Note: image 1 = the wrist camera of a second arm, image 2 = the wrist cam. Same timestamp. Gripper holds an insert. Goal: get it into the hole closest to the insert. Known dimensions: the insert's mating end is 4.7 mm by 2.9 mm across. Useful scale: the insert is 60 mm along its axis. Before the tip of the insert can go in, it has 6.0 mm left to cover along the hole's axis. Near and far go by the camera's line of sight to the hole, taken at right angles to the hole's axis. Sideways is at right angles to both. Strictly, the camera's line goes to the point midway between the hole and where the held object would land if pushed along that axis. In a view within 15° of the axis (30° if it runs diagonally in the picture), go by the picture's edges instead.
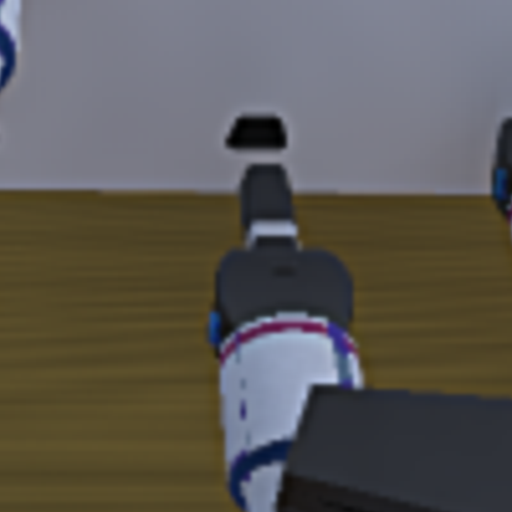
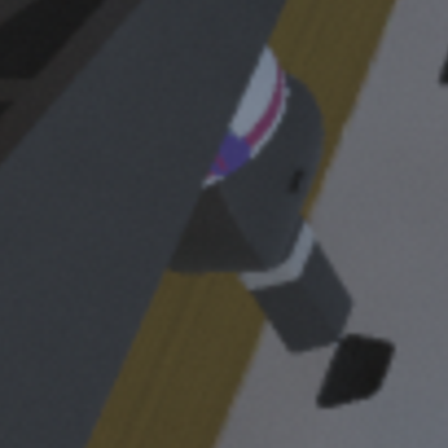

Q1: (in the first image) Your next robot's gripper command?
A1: It's lined up and straight, so slide it straight in.
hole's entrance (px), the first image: x=257, y=133
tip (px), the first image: x=265, y=176
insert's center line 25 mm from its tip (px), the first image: x=291, y=389
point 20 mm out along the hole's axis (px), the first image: x=276, y=286
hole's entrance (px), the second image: x=357, y=370
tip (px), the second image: x=324, y=323
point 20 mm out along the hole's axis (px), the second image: x=249, y=195
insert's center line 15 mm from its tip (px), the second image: x=240, y=188
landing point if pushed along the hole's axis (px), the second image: x=355, y=372
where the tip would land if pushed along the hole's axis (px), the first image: x=259, y=133
